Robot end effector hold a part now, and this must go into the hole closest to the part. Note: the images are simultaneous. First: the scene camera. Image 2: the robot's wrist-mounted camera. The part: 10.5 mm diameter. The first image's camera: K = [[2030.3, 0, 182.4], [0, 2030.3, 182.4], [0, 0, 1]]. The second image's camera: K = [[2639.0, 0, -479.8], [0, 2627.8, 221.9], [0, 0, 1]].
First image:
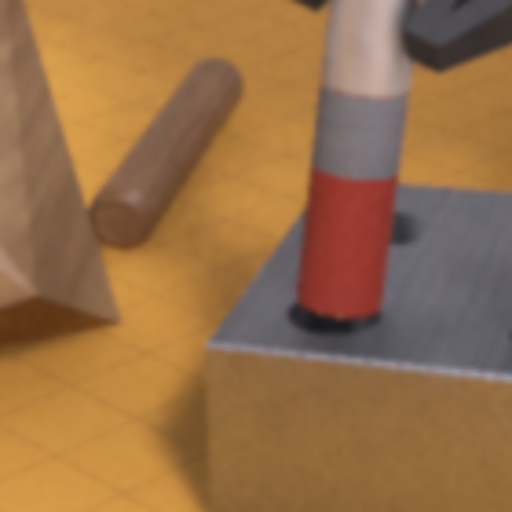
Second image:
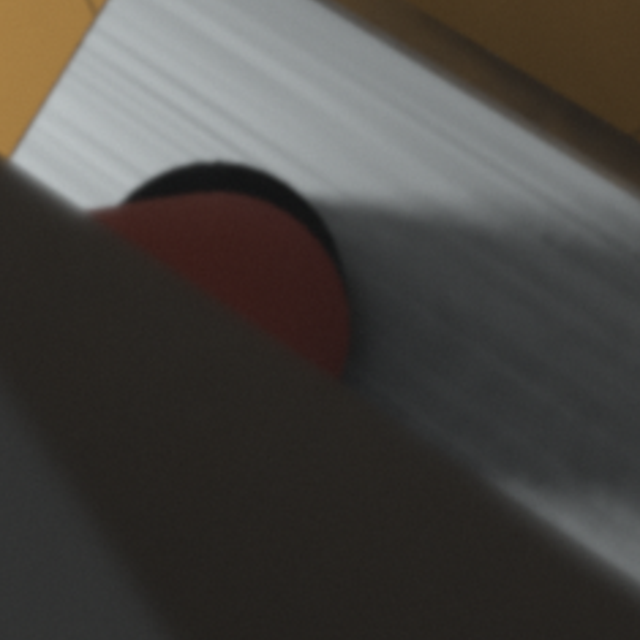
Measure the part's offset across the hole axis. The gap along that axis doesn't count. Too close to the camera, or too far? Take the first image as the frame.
Too far.
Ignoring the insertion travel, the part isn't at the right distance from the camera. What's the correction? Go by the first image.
Bring it closer to the camera.
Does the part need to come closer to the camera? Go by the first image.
Yes.
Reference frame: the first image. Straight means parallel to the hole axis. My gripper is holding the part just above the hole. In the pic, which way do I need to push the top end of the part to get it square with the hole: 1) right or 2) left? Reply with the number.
2
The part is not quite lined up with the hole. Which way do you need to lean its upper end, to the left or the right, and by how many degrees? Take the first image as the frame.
To the left, 7°
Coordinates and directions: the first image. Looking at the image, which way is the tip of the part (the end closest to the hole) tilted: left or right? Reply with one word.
left
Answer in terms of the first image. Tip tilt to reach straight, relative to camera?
4° away from the camera.
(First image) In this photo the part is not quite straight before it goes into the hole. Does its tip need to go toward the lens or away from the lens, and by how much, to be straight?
Away from the lens, 4°
